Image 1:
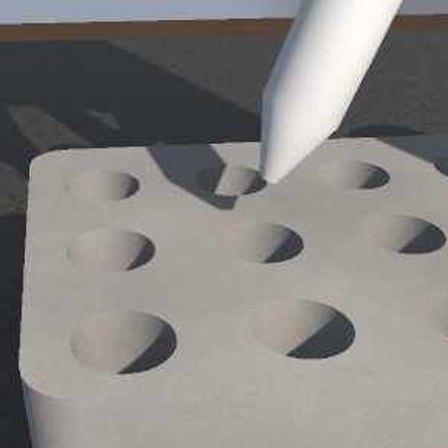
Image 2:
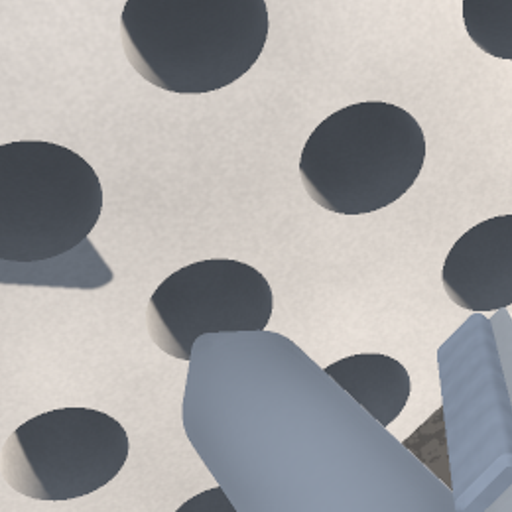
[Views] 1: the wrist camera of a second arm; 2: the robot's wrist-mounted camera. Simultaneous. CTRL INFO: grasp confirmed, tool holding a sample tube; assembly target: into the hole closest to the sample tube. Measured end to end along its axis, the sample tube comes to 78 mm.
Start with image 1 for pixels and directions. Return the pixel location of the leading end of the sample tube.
(268, 179)

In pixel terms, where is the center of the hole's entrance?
(260, 241)

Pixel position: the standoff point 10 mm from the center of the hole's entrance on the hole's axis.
(265, 196)

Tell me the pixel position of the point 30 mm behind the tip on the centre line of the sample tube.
(340, 24)

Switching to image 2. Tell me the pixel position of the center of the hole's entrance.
(210, 311)

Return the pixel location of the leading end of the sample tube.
(206, 347)

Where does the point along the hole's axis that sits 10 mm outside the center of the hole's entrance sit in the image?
(220, 360)

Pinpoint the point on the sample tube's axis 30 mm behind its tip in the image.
(306, 465)

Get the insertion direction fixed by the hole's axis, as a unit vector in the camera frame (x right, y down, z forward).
[-0.27, -0.41, 0.87]

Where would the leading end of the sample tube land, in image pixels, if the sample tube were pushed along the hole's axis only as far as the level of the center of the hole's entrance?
(195, 290)

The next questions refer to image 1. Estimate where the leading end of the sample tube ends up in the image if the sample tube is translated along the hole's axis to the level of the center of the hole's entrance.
(262, 231)

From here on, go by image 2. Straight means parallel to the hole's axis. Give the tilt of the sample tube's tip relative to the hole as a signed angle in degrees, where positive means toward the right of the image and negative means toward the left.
-15°

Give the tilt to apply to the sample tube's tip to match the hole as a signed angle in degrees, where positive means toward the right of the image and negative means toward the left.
+15°

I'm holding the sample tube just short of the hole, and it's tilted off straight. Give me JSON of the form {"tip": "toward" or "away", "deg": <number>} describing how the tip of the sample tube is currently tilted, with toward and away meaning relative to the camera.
{"tip": "away", "deg": 15}

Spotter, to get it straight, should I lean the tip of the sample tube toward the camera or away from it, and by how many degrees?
Toward the camera, 15°

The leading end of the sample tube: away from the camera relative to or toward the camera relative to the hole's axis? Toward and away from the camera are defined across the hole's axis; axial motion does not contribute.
Toward

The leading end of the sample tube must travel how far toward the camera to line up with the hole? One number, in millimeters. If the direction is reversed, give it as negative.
-4

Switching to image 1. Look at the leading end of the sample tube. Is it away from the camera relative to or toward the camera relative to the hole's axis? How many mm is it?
Away, 5 mm
